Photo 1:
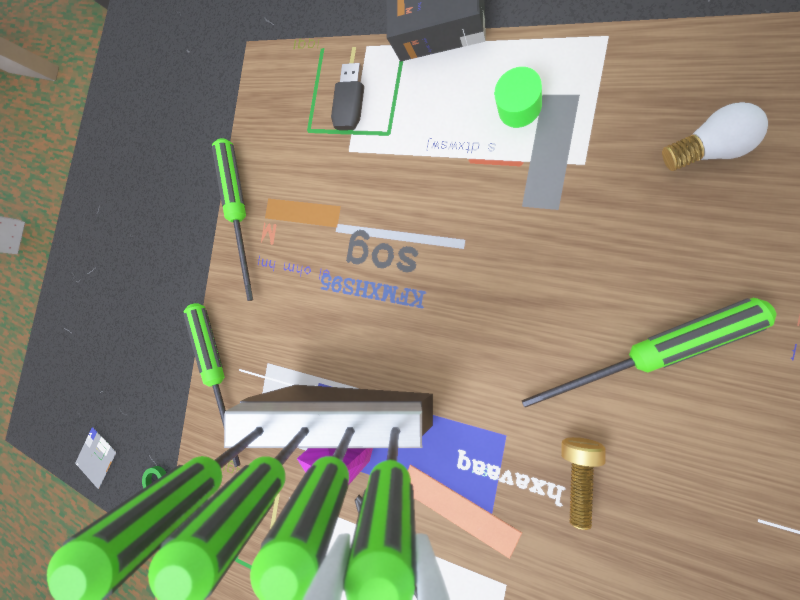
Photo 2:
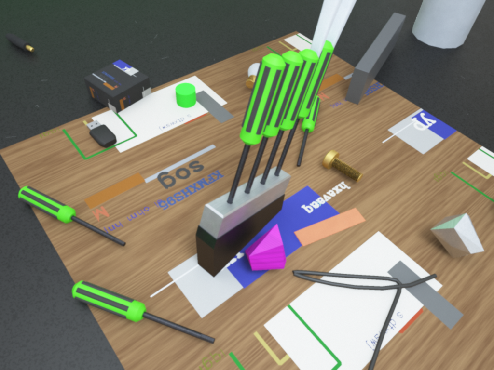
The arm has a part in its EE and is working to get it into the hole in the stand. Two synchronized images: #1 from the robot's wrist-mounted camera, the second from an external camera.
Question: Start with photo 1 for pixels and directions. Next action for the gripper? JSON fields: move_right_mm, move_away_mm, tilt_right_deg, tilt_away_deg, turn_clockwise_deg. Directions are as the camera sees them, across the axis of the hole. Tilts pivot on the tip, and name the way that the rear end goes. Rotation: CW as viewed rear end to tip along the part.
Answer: {"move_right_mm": 0.3, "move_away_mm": 0.1, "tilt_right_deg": 0, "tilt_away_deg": 0, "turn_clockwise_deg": 0}
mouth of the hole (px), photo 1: x=395, y=431
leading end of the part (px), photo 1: x=394, y=431
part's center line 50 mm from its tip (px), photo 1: x=390, y=472
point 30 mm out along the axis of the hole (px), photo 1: x=394, y=453
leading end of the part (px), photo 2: x=276, y=174
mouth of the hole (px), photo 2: x=276, y=174
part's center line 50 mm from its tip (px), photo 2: x=296, y=121
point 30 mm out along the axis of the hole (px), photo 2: x=288, y=144
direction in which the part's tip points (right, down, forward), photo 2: [-0.25, 0.80, 0.55]
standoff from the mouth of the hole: 0.2 mm
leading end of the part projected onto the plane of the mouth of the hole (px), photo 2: x=276, y=174
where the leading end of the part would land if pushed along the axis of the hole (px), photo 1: x=394, y=431
